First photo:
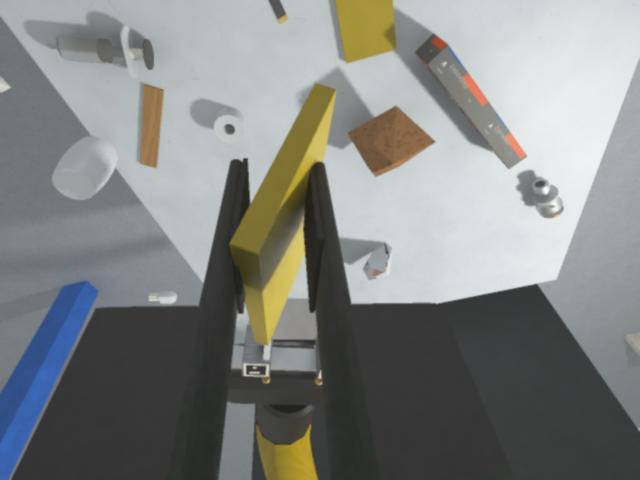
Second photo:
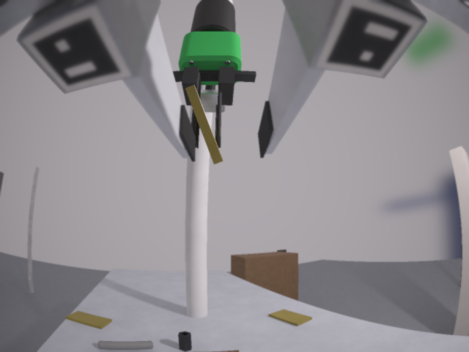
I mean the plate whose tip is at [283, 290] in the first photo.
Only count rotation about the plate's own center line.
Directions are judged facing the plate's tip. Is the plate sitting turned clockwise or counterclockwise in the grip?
counterclockwise
